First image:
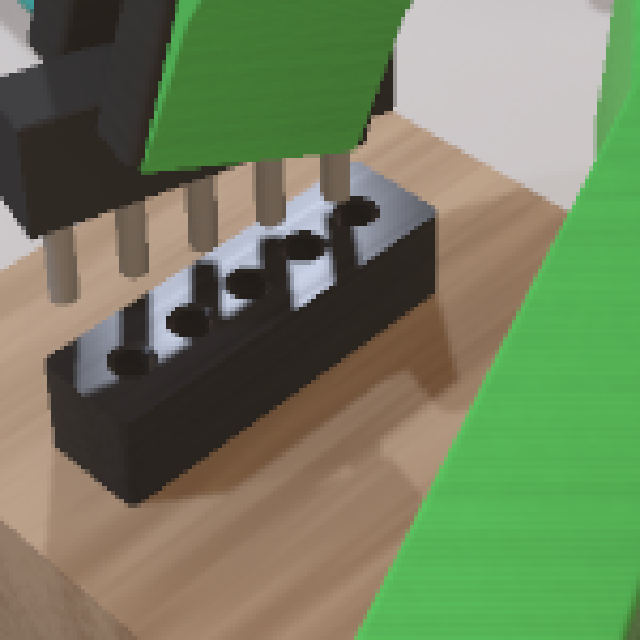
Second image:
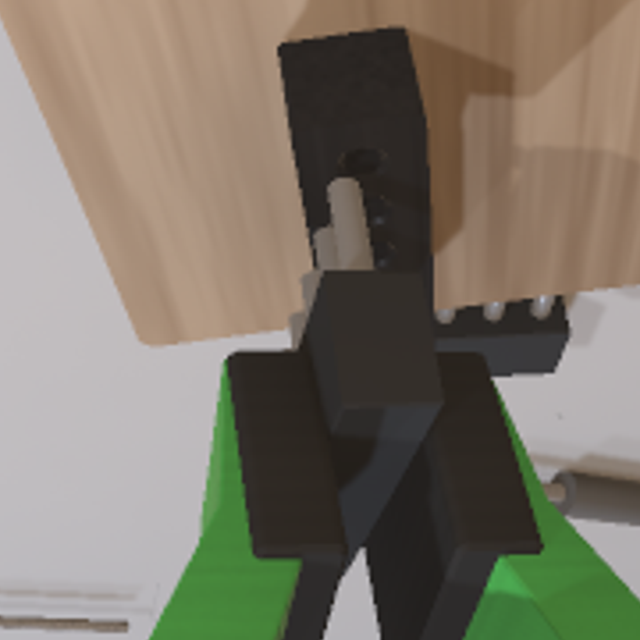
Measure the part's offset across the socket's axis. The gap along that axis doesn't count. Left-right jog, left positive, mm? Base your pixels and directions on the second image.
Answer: -6.5 mm
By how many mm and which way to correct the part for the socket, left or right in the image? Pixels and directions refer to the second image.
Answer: 6.5 mm right
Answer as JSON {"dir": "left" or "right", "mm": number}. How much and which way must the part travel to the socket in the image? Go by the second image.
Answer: {"dir": "right", "mm": 6.5}
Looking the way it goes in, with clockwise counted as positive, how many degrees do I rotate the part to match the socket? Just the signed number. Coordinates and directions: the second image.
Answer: -15
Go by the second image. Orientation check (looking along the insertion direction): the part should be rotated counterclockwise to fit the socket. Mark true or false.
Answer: True
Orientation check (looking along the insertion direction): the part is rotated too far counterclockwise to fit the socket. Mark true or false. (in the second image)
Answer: False
